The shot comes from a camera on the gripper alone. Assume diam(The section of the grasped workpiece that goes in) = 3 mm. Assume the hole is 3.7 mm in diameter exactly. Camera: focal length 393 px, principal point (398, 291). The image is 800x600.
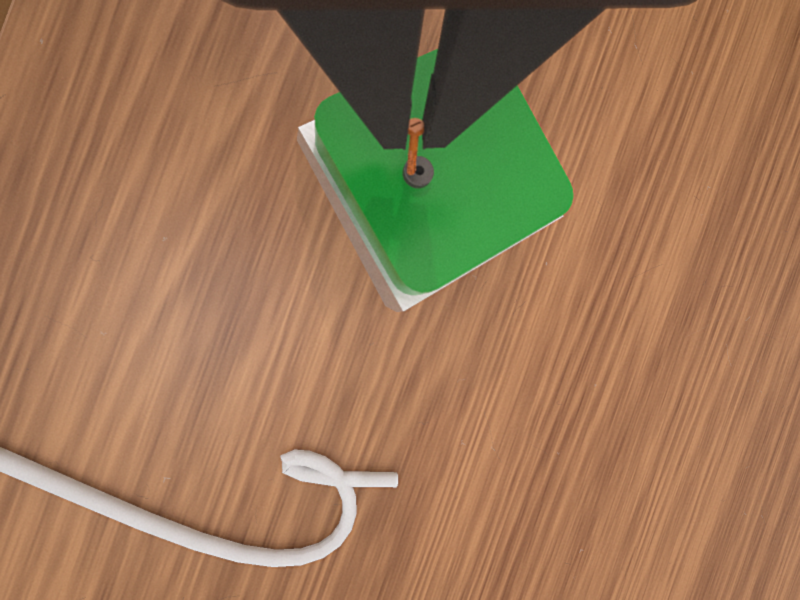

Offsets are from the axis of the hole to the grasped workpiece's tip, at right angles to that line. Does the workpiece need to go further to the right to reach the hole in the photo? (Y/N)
Y
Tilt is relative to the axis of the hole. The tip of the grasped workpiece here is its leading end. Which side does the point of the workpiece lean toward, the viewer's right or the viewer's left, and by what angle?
The viewer's right, 9°
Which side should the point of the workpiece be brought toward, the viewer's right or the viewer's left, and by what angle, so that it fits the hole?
The viewer's left, 9°
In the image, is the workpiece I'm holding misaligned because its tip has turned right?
Yes
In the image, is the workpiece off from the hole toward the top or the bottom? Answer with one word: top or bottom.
bottom
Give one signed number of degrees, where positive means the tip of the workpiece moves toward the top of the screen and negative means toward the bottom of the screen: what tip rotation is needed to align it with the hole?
19
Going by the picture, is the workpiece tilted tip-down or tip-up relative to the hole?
tip-down
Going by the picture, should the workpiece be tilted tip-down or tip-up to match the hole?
tip-up
